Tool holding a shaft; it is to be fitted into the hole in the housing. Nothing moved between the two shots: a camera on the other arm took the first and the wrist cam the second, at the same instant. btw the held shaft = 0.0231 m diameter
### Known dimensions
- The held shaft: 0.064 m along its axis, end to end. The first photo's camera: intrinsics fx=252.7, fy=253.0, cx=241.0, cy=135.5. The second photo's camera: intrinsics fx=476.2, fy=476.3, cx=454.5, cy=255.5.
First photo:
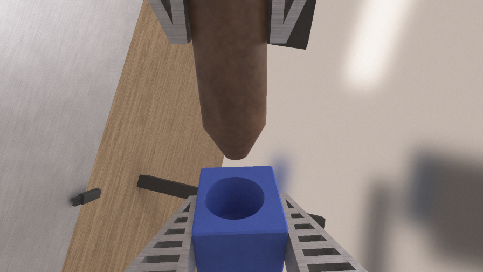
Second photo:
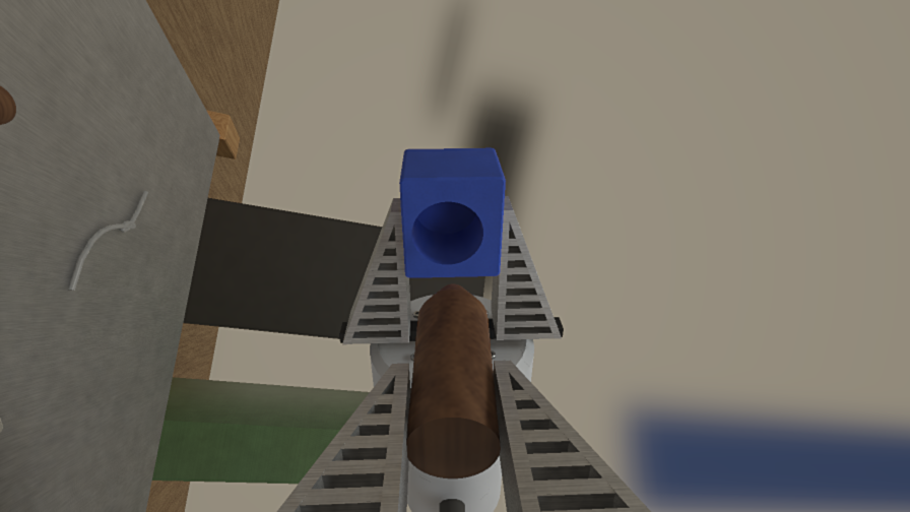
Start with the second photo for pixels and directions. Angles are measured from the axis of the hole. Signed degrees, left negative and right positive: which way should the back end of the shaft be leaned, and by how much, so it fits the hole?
+2°

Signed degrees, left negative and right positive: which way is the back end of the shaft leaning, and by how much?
-2°

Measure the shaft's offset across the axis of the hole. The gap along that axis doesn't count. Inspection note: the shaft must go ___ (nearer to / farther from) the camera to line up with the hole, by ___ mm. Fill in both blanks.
Nearer to, 8 mm

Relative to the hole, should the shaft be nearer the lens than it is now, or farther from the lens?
Nearer

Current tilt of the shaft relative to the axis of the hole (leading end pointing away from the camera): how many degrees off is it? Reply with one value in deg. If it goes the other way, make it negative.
0

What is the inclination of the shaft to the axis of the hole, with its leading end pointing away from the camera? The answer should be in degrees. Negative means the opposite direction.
0

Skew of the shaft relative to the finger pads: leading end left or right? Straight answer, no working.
right
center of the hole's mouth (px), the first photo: (234, 196)
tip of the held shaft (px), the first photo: (236, 153)
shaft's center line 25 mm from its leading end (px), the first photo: (232, 92)
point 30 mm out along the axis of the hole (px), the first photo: (233, 142)
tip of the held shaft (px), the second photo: (452, 294)
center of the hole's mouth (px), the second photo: (447, 234)
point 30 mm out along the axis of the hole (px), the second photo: (450, 276)
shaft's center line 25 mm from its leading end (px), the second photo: (452, 341)
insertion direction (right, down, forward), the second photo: [-0.04, -0.52, 0.85]
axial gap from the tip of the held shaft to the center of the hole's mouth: 30 mm
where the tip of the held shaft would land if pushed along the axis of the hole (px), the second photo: (450, 251)
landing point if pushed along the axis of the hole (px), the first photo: (236, 208)
